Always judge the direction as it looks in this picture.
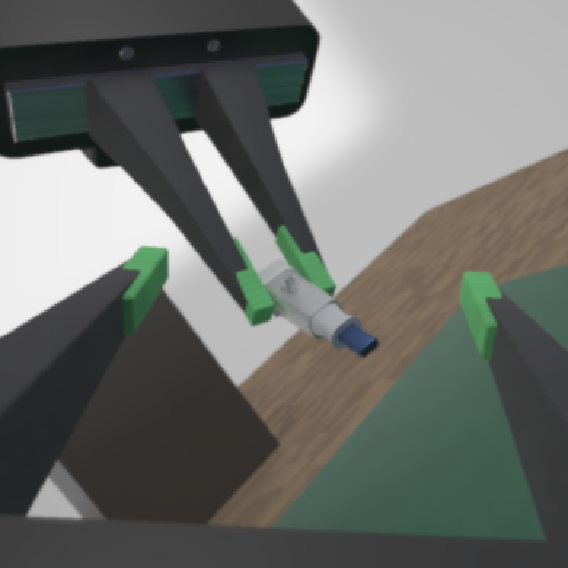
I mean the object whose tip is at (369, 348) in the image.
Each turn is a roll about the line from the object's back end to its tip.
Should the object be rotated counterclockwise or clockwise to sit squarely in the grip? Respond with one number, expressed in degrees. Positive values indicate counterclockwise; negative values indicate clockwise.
-22

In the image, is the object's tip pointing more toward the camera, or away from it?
Toward
